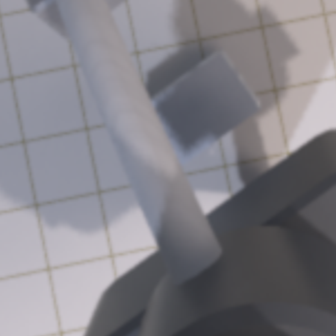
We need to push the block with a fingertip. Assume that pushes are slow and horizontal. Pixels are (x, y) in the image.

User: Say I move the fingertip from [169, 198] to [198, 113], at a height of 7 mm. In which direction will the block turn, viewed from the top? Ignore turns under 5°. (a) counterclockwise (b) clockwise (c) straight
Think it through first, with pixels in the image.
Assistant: In the image, it goes mostly up.
The center of mass is at [199, 106].
The push's line passes through the center of mass.
Pushing up, through the center of mass, slides it with almost no turn.
Answer: c
